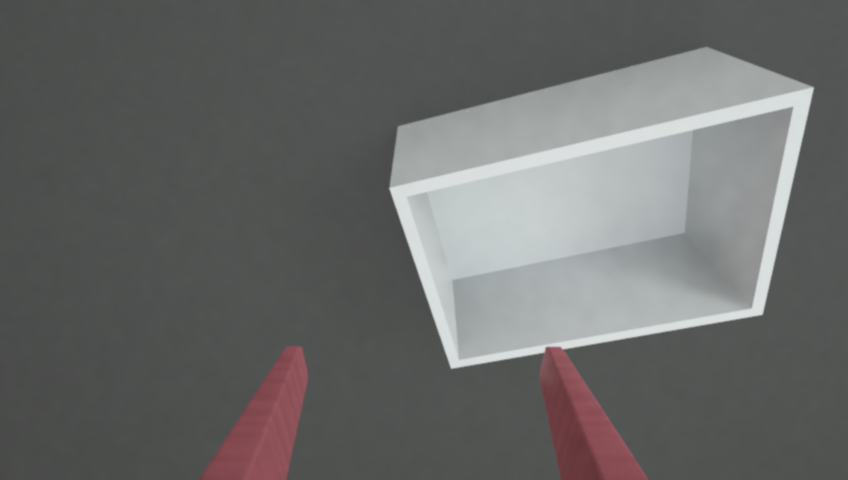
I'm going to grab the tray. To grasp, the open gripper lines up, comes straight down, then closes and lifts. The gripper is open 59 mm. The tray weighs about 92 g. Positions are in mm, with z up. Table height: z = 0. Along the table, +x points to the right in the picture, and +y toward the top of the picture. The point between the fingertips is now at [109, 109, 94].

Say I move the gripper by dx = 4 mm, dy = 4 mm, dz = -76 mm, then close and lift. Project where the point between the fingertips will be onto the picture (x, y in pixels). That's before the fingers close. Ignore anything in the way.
[433, 198]

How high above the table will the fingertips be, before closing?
19 mm

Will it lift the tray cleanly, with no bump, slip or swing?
Yes
